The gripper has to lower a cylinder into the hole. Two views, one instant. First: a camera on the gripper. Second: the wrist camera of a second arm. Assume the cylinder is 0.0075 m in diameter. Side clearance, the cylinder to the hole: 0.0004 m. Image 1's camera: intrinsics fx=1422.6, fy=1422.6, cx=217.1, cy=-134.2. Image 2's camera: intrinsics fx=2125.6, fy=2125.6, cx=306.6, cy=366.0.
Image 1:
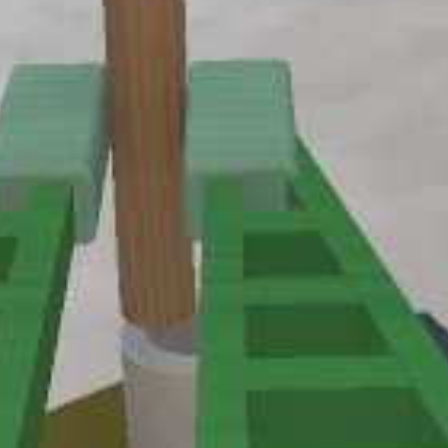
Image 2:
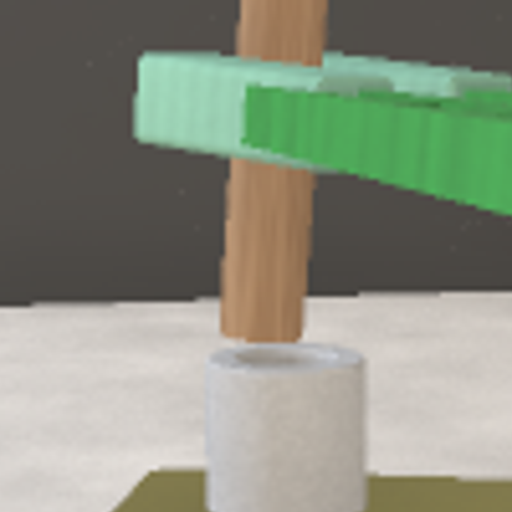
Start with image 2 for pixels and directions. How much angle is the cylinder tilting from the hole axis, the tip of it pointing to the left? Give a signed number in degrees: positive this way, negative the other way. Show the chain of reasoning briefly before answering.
Tip at (261, 335)
20 mm back along its center line: (276, 113)
If it were straight, that would be at (259, 112)
The difference has a component of 17.1 px to the right
At about 11.33 px/mm, that's 17.1 / 11.33 = 1.5 mm
Its tail end leans asin(1.5 / 20) = 4° that way, so its tip points to the left
=> 4

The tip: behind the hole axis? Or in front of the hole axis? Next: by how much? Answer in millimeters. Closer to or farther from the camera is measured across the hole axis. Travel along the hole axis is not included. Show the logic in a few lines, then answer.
Image 2: tip at (261, 335), hole at (286, 356)
Image 1: tip at (157, 306), hole at (193, 326)
Let g be the gap along the axis, d the offset away from image 2's camera, and s the offset to the right in image 2
s ≈ -2.3 mm
In image 2 it looks 2.0 mm out along the axis: 0.98 g + 0.19 d = 2.0
In image 1 it looks -3.4 mm across the axis (right is positive): 0.79 d + 0.61 s = -3.4
Solving: g = 2.5 mm, d = -2.5 mm
=> 2.5 mm in front

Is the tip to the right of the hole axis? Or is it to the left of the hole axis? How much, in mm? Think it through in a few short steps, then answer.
Tip at (261, 335), hole at (286, 356)
Gap along the axis ≈ 2.5 mm
Pushed straight in, it lands at (261, 362)
Its miss has a component of 25.0 px to the left
Scale that way ≈ 11.0 px/mm
Offset = 25.0 / 11.0 = 2.3 mm
=> 2.3 mm left
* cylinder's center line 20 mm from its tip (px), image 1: (149, 126)
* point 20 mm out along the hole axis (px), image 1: (178, 142)
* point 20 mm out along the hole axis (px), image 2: (284, 137)
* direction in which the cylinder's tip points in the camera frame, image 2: [-0.07, 0.98, 0.20]
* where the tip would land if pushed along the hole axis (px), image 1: (159, 328)

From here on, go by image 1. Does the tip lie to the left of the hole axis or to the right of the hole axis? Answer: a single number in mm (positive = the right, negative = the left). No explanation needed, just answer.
-3.4
